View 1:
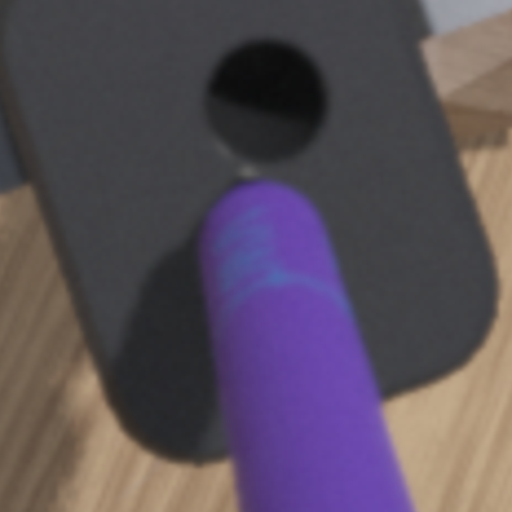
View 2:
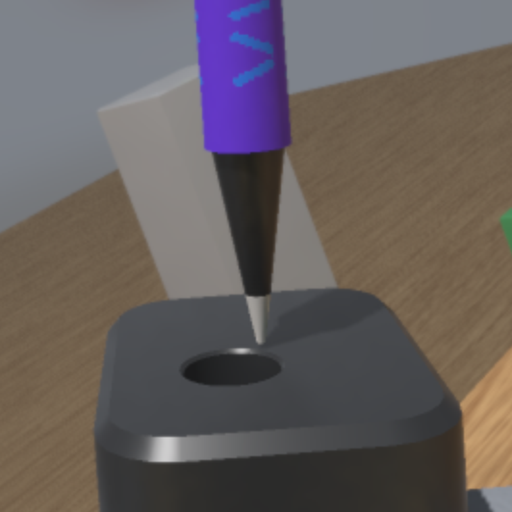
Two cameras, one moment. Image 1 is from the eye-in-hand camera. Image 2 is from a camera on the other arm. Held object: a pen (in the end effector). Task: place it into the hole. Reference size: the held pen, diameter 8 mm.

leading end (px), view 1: (245, 174)
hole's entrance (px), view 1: (266, 102)
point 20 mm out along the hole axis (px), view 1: (287, 173)
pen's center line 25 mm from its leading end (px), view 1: (270, 277)
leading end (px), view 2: (261, 341)
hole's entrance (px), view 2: (232, 366)
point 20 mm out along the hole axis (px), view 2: (216, 143)
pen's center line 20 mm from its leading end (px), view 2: (246, 128)
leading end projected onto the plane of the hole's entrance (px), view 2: (261, 348)
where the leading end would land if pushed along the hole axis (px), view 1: (245, 172)
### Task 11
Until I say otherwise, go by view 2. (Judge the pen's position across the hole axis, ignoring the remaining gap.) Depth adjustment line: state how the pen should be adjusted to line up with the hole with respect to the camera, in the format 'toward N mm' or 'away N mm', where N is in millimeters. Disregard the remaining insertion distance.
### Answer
toward 4.3 mm
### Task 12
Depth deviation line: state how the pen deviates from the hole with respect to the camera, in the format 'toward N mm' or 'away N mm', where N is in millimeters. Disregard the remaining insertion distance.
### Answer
away 4.3 mm
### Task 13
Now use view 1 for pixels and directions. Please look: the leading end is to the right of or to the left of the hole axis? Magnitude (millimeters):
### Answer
1.5 mm left
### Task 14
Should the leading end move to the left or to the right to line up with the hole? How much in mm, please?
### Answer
1.5 mm right
